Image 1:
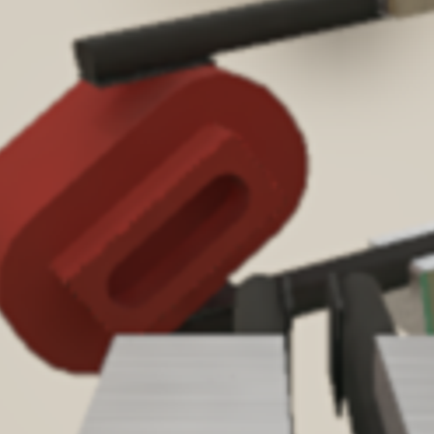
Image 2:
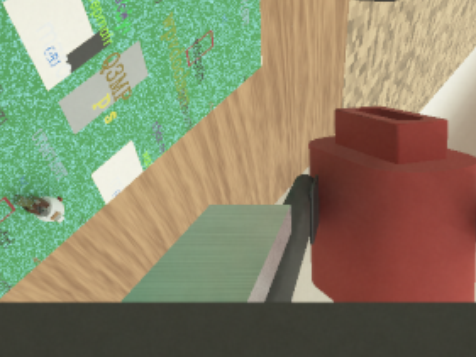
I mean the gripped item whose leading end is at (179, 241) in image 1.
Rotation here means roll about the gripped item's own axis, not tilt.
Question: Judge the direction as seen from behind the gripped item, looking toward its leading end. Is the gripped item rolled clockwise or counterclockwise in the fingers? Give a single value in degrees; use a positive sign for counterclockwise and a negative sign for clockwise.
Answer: -29
